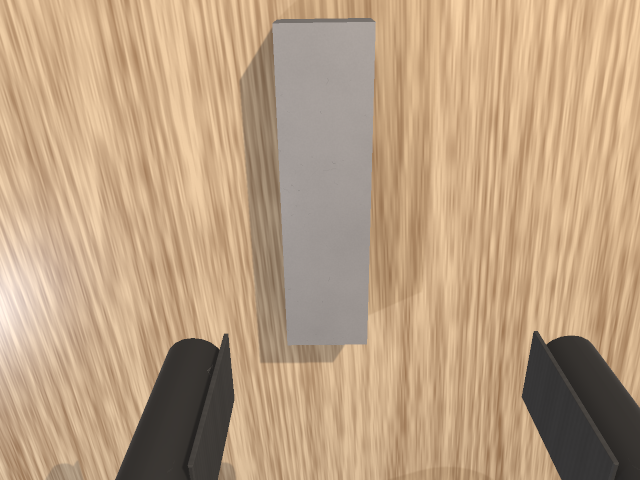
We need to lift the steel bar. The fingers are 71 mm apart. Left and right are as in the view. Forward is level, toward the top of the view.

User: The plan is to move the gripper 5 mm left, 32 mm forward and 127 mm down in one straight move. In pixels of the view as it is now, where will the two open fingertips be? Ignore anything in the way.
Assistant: (260, 117) and (427, 115)

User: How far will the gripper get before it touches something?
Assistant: All the way

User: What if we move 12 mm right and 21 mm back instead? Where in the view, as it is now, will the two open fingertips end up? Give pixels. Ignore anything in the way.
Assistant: (282, 433) and (559, 431)

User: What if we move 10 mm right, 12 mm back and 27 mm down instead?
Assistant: (282, 343) and (524, 341)
